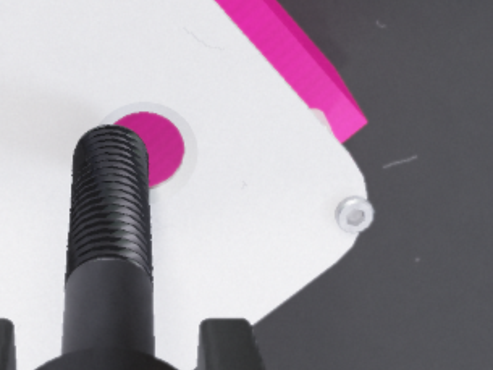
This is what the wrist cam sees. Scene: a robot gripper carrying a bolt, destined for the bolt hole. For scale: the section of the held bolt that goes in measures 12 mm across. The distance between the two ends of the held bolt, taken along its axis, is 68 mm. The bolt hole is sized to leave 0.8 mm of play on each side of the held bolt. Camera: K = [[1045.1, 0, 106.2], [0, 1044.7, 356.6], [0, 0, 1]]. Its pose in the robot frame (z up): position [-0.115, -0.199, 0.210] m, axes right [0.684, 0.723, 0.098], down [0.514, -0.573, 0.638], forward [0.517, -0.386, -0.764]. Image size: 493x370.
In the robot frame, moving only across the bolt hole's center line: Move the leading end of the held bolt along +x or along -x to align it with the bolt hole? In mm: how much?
+x, 4.6 mm

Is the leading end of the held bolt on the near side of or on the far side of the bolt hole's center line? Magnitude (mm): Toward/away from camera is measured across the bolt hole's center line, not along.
near side, 1.7 mm

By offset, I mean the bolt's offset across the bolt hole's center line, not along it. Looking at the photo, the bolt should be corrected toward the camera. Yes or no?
No

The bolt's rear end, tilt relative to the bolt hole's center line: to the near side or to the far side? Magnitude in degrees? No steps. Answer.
far side, 7.8 degrees

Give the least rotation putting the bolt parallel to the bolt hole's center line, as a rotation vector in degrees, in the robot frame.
[-6, -5, -1]

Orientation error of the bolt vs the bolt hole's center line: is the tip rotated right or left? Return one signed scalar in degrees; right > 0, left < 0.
1.0

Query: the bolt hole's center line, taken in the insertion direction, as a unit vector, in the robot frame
[0.14, 0.00, -0.99]

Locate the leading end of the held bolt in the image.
(110, 155)

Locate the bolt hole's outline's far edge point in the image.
(144, 193)

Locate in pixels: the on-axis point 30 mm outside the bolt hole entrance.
(149, 242)

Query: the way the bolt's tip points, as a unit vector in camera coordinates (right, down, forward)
[0.01, -0.67, 0.74]

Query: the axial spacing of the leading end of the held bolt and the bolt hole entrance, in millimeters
3.9 mm

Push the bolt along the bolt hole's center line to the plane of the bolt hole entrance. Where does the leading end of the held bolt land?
(110, 146)

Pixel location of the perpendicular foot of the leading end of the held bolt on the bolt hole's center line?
(143, 164)
